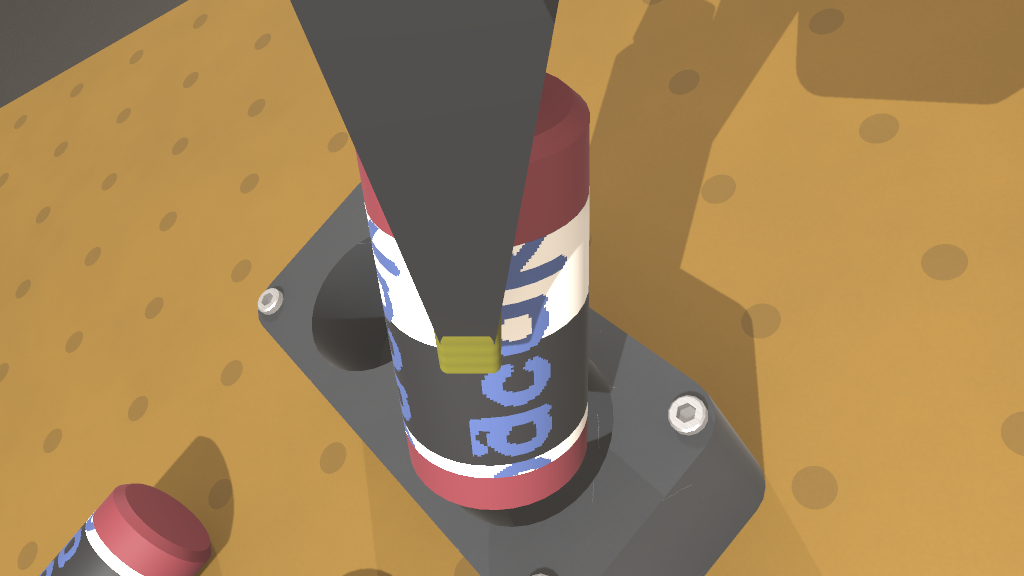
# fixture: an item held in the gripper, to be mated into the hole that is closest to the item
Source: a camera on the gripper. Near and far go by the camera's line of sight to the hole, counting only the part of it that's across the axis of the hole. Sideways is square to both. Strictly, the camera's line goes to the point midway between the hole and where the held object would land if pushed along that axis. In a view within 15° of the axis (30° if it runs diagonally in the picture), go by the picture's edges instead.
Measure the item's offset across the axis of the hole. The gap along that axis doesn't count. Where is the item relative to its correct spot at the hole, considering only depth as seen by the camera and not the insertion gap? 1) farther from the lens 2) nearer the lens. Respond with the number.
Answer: 2

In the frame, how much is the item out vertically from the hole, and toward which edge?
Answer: 4.9 mm, toward the bottom edge

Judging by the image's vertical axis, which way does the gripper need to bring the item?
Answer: Up

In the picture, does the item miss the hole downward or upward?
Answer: It misses downward in the picture.

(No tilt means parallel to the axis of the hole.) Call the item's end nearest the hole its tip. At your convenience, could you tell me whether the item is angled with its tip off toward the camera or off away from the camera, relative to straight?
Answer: Away

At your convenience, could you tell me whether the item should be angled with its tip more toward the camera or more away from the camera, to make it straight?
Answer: Toward

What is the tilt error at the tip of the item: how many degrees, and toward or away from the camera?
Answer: 2° away from the camera

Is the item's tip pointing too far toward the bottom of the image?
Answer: Yes

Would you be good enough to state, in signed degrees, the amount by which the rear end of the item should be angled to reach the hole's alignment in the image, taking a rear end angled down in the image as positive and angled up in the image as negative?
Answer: +32°
